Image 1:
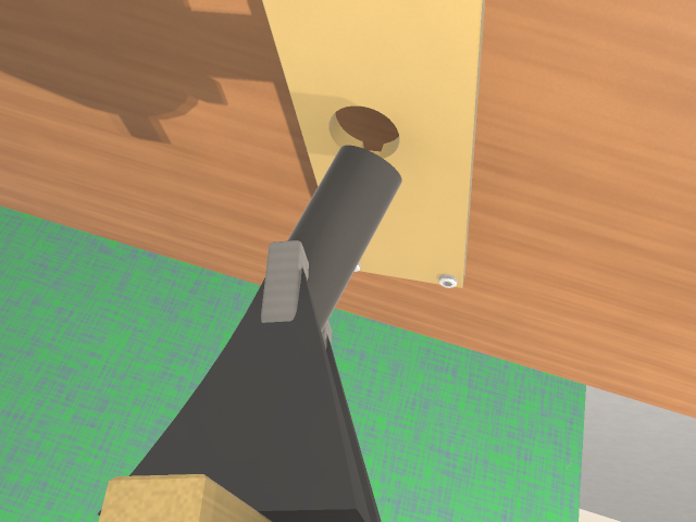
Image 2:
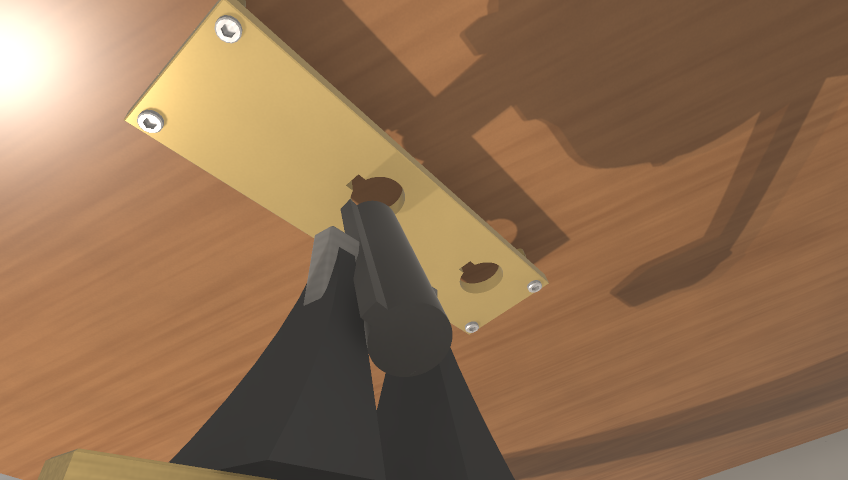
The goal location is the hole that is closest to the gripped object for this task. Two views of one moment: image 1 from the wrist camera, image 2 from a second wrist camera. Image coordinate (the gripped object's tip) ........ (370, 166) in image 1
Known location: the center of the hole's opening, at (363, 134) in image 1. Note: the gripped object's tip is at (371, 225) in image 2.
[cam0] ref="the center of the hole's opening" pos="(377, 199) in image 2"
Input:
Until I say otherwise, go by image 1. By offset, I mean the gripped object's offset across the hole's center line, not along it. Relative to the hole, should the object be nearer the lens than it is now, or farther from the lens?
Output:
Farther
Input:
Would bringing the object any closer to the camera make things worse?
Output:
Yes
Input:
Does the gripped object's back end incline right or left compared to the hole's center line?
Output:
Left
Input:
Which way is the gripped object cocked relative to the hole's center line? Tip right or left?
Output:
Right
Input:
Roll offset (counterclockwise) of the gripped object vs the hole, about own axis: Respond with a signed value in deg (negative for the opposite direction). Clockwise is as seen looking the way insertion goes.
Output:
0
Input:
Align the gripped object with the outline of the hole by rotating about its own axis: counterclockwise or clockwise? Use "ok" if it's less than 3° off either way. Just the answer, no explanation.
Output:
ok
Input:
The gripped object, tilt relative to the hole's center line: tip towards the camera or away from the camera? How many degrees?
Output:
Towards, 18°
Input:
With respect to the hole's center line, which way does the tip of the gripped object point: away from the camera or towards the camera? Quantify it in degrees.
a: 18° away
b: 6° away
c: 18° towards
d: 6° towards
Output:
c
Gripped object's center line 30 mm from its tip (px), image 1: (316, 263)
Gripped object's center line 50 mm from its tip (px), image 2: (393, 289)
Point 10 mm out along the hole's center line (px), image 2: (381, 216)
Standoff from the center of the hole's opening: 11.1 mm
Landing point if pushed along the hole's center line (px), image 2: (368, 206)
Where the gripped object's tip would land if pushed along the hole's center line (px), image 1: (380, 136)
